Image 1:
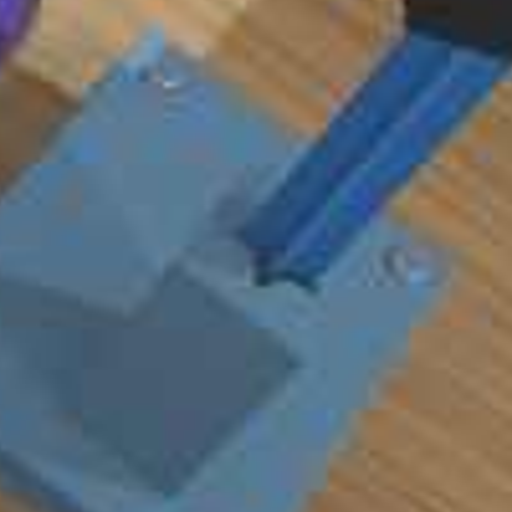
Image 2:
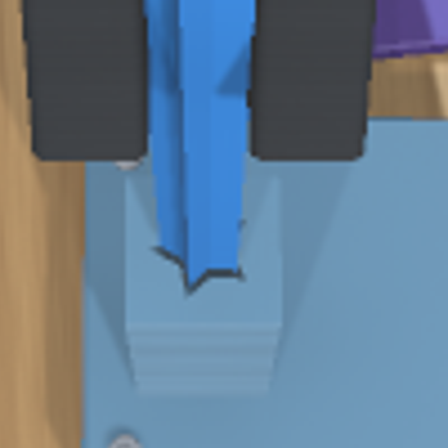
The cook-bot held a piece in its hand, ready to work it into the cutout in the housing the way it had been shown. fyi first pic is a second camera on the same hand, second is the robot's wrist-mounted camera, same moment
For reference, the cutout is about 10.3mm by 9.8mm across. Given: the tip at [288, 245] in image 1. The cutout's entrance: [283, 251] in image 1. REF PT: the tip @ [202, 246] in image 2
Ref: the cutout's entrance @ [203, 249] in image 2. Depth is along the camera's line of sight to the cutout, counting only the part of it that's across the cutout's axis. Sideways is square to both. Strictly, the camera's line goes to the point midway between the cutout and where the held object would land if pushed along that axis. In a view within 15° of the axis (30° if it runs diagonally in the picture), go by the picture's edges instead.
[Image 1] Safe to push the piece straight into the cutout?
Yes. It's lined up and straight, so push it straight in.
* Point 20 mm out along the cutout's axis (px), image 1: [367, 153]
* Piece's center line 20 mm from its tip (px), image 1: [372, 147]
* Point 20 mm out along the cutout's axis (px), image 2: [203, 194]
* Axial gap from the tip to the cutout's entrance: 1.3 mm
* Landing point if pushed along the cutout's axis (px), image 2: [202, 249]
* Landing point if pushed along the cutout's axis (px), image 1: [283, 251]
